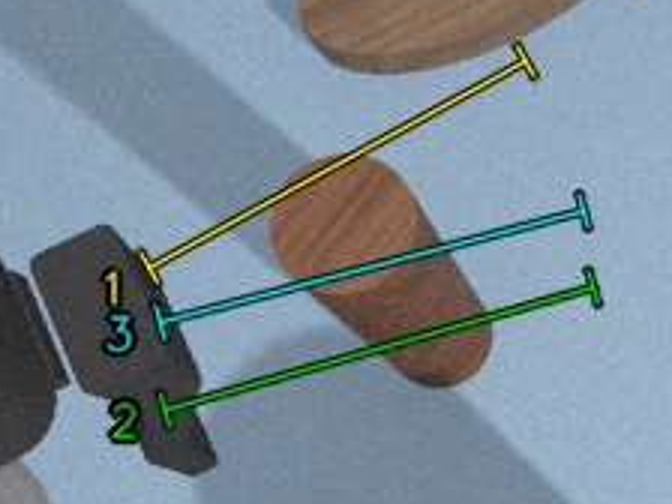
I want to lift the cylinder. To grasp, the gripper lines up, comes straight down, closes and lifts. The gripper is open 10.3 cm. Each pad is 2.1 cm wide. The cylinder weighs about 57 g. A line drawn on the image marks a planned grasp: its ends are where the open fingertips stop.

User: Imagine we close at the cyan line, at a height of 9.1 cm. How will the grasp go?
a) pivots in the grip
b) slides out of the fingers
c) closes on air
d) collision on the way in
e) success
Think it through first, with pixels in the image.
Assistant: Open fingertips: (160, 322) and (583, 211)
Way in: clear.
The fingers overlap it by 2.7 cm from their tips.
Width at the pads: 3.1 cm
Once gripped, the pads press on it head-on.
Weight: about 57 g
Center of mass: (399, 288), 0.3 cm horizontally from the middle of where it's gripped
The pads can hold that.
Answer: e
